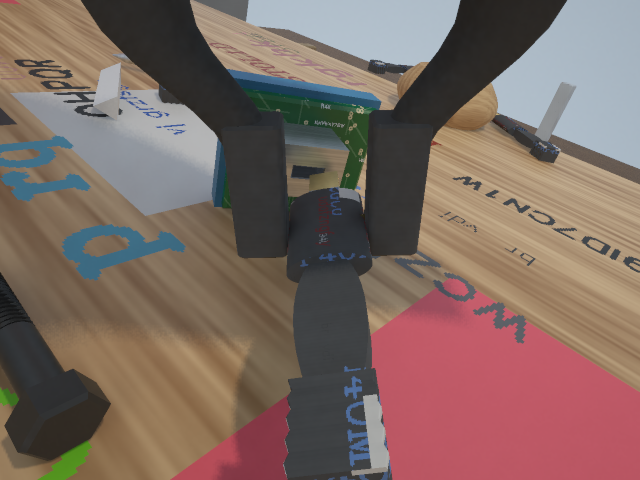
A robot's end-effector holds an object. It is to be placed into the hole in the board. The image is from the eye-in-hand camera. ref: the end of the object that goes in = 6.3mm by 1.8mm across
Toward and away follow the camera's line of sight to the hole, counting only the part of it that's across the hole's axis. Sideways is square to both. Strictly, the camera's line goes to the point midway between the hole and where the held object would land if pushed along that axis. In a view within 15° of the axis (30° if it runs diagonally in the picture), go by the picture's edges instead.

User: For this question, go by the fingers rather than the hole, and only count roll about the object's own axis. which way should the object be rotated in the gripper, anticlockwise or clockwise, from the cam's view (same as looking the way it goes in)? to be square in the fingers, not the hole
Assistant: clockwise

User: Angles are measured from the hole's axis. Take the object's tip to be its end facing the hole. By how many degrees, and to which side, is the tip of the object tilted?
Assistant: 12° to the right

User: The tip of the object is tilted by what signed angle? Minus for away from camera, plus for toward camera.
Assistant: -11°

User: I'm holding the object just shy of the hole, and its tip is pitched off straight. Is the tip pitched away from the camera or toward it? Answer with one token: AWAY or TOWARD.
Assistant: AWAY

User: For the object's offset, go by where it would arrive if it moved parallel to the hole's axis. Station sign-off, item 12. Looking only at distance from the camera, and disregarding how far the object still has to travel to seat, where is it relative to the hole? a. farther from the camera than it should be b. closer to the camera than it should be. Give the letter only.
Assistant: a

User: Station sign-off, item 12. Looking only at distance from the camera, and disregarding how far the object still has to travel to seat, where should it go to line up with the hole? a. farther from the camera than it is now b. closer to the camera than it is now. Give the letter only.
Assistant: b

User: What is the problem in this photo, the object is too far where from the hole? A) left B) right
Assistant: B

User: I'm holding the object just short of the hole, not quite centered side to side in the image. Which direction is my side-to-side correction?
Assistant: Leftward.

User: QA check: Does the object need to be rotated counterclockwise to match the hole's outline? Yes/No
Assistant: No
